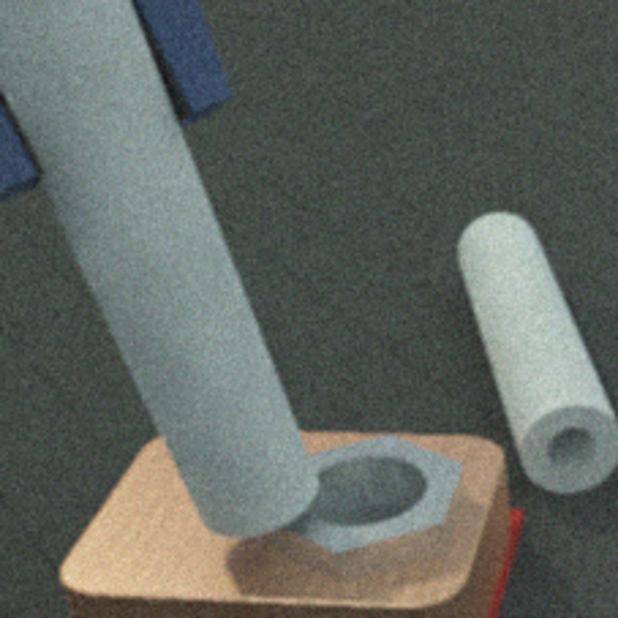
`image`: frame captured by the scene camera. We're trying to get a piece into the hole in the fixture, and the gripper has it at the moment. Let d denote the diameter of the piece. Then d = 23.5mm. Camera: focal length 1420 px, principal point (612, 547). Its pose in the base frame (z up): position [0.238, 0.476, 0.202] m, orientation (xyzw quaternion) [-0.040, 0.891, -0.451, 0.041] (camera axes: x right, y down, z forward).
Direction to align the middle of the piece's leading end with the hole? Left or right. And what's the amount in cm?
Right, 2.00 cm
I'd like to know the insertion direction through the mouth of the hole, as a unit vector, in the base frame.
[0.00, 0.00, -1.00]
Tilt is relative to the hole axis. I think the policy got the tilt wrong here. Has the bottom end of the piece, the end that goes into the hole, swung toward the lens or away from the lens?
away
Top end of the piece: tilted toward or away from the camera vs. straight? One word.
toward
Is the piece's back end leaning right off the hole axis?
No
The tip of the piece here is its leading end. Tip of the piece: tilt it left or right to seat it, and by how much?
Left by 9°
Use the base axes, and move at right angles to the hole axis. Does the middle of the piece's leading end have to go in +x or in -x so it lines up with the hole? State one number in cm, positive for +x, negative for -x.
-1.89
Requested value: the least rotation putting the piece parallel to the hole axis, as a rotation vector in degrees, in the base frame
[5, -7, 0]
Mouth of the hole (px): (363, 490)
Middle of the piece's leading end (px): (259, 498)
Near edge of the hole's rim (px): (372, 524)
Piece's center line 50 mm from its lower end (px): (162, 273)
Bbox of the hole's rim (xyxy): [300, 456, 427, 526]
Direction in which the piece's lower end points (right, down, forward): [0.17, 0.75, 0.64]
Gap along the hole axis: 0.20 cm
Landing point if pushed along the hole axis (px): (260, 506)
